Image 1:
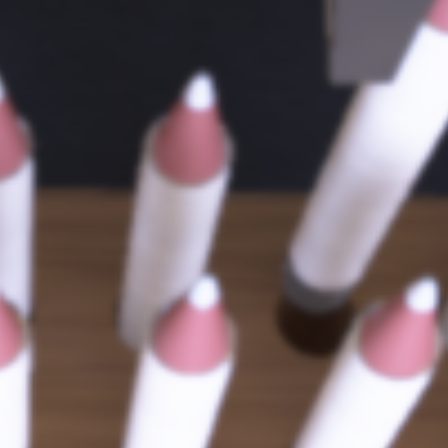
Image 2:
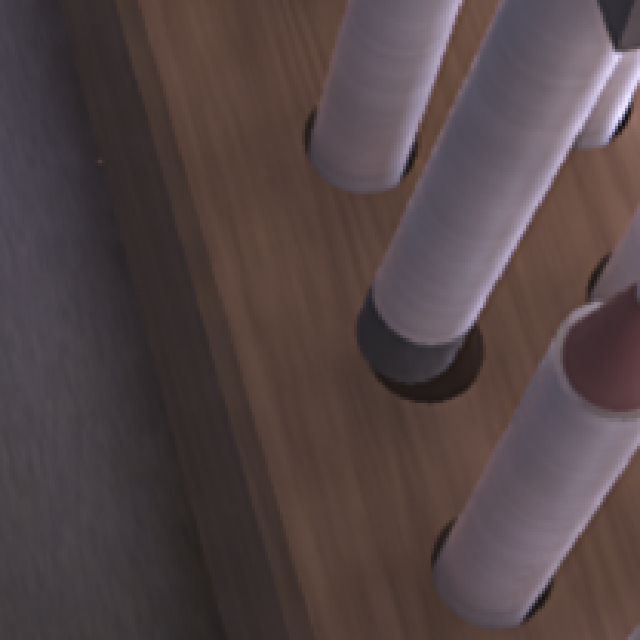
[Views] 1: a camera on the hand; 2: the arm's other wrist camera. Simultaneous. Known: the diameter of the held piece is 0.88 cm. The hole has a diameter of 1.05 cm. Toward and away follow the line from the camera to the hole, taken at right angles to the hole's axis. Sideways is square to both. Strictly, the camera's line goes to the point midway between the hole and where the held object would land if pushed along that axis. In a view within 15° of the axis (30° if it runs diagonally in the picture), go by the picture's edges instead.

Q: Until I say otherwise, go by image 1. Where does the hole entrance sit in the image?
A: [316, 318]
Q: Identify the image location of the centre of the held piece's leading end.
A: [315, 279]
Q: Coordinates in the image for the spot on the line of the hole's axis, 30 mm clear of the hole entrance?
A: [355, 225]
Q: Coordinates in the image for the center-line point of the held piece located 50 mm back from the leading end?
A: [393, 122]
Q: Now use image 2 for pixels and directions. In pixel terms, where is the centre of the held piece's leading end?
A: [404, 338]
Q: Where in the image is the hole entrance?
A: [424, 347]
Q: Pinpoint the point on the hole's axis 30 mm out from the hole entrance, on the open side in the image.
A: [483, 207]
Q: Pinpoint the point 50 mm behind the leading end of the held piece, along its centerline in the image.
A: [543, 62]
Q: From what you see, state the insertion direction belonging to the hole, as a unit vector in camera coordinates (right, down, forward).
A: [-0.06, 0.42, 0.91]
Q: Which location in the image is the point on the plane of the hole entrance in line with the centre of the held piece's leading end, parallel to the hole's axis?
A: [394, 362]
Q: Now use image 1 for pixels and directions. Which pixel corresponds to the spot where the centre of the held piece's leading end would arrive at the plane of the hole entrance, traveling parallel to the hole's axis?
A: [309, 296]
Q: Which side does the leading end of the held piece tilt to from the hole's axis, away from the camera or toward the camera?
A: Away
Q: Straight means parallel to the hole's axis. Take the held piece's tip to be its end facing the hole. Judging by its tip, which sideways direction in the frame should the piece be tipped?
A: Right
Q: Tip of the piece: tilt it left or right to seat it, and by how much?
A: Right by 2°
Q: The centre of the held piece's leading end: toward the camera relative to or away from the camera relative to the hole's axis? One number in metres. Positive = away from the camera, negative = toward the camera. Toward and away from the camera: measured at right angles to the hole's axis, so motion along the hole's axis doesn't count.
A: 0.0024
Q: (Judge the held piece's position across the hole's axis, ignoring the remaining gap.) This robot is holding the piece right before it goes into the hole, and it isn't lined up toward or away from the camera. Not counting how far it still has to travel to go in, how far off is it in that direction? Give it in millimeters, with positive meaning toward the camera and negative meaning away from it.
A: -2.4 mm
